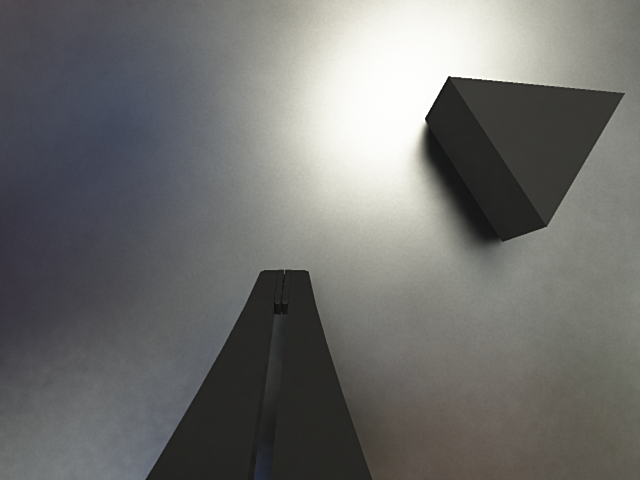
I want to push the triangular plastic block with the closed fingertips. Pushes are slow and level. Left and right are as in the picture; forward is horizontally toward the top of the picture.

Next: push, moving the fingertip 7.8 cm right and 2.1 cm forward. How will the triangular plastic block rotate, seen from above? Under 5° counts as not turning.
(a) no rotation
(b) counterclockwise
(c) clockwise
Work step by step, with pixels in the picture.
The push goes from [285, 275] to [550, 203].
In the picture, it goes mostly right.
The center of mass is at [516, 148]. Projected to the push's height, it's at [520, 145].
The push's line passes below the center of mass.
Pushing right, below the center of mass, turns it counterclockwise.
Answer: b

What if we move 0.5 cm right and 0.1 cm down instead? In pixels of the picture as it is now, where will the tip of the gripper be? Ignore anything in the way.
[304, 275]
